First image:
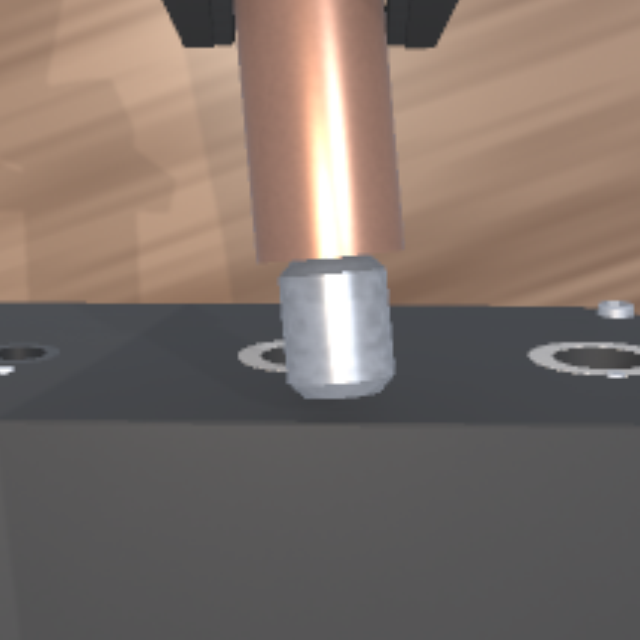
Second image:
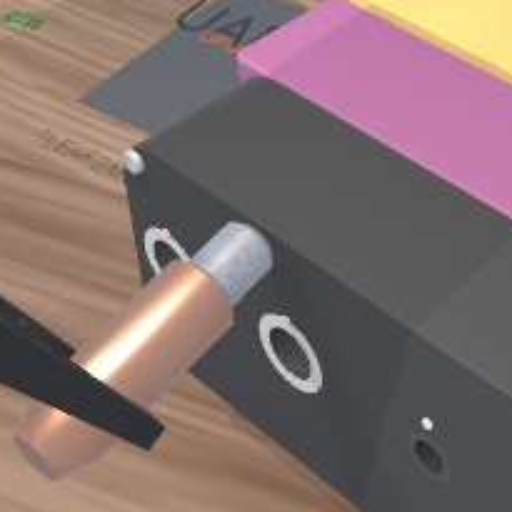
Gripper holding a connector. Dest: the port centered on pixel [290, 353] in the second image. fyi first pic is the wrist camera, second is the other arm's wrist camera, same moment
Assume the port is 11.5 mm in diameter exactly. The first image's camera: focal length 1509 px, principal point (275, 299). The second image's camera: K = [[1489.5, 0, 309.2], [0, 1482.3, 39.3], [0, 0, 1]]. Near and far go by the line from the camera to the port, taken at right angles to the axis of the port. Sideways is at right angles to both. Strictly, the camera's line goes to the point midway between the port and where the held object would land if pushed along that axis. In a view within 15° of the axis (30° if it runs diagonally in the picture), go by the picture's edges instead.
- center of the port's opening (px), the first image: (308, 356)
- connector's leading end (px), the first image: (342, 394)
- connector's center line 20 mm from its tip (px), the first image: (325, 197)
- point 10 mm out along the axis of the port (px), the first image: (309, 274)
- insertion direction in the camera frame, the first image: [0.00, 0.98, 0.20]
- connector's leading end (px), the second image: (254, 240)
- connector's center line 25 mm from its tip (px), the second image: (156, 337)
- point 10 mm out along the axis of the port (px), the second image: (250, 383)
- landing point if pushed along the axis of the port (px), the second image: (266, 232)
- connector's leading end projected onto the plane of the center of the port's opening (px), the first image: (342, 421)

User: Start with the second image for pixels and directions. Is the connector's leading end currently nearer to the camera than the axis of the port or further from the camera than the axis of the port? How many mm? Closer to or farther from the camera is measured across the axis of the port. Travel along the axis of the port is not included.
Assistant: 20.0 mm nearer

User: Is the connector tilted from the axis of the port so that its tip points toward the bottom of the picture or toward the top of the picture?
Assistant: up

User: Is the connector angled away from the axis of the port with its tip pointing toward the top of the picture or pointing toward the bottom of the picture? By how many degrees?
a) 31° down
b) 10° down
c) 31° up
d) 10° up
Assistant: d

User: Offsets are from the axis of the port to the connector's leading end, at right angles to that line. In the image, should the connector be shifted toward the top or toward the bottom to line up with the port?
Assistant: Toward the bottom
